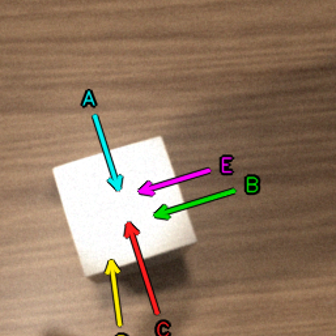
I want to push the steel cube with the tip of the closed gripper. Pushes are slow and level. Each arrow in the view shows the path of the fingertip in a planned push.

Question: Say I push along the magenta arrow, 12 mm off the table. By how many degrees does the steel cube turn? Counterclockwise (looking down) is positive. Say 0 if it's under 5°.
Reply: 28
